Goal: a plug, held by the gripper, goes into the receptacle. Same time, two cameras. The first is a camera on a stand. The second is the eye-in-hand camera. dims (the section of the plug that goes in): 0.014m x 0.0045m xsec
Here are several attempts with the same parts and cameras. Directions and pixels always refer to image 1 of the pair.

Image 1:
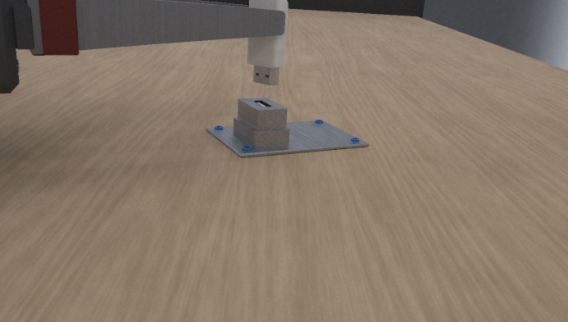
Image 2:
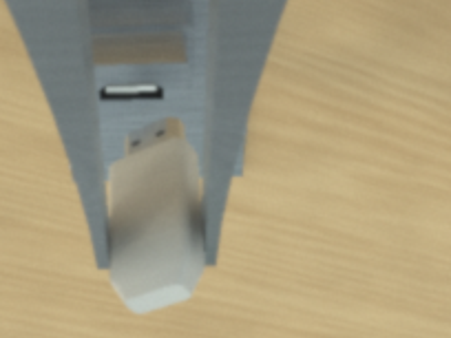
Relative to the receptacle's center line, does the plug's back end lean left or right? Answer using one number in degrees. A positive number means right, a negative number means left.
0
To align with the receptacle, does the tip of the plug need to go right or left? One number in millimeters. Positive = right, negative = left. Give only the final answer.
-1
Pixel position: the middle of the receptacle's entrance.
[262, 103]
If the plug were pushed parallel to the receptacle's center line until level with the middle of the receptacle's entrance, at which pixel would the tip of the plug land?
[263, 101]

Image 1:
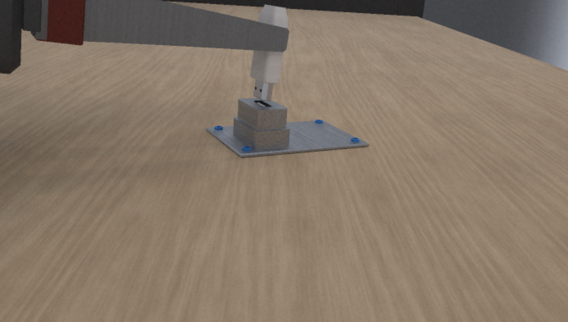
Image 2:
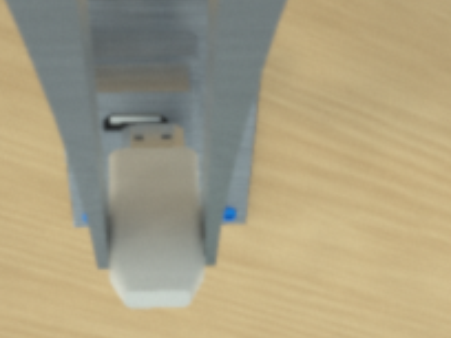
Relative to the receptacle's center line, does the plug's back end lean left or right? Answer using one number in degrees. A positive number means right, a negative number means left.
+6
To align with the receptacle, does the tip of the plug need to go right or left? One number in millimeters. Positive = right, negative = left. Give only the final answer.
+1
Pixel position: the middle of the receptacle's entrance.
[262, 103]
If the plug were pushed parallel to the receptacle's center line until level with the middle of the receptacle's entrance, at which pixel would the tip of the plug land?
[260, 101]

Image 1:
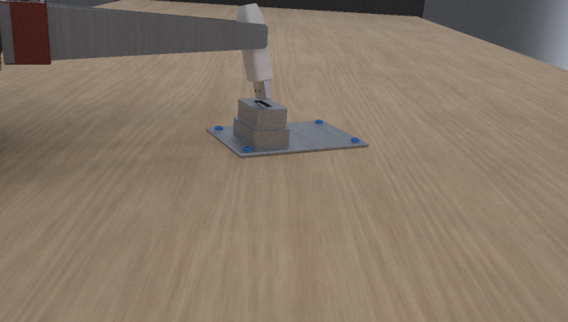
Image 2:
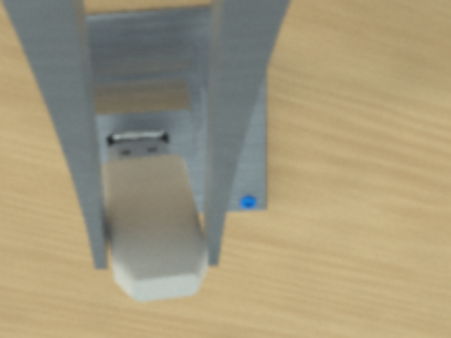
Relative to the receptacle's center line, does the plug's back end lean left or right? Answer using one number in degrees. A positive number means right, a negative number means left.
-13
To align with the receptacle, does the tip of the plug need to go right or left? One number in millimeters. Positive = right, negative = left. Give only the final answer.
0
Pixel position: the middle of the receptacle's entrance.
[262, 103]
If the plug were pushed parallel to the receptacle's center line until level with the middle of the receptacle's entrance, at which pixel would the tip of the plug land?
[262, 103]

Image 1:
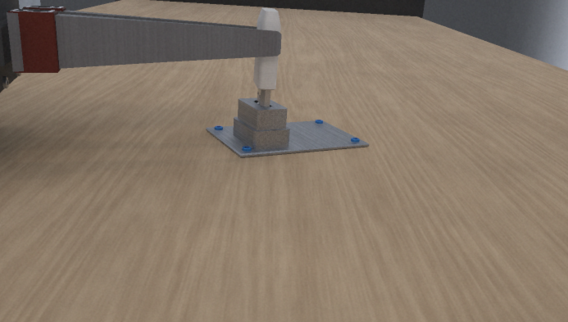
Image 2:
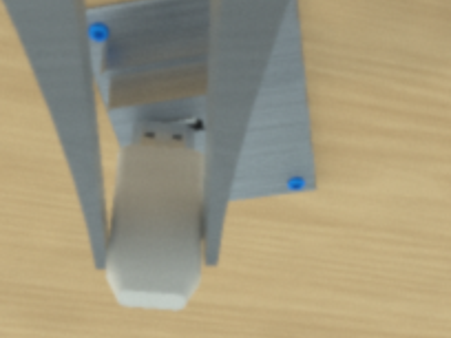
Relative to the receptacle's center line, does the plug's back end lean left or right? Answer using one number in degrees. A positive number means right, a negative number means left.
+1
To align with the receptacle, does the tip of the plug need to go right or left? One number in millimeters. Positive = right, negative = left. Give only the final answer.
0
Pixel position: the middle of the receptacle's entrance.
[262, 103]
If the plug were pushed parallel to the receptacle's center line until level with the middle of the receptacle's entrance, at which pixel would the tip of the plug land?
[262, 104]

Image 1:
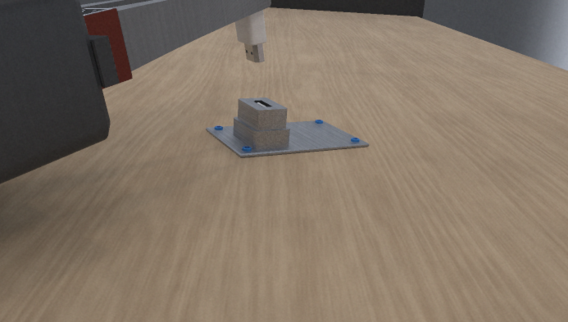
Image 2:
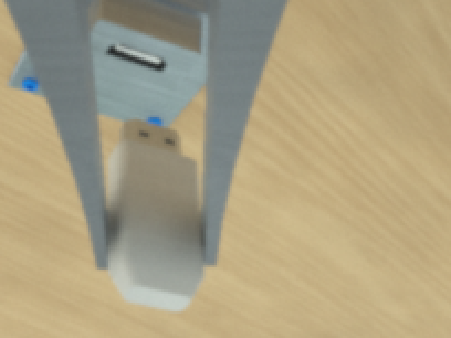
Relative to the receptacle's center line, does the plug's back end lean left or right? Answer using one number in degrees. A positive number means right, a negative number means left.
-10
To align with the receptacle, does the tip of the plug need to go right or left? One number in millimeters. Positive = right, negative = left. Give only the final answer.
+5
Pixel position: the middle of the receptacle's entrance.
[262, 103]
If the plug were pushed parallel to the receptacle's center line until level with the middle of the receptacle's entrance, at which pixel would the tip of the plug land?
[252, 102]
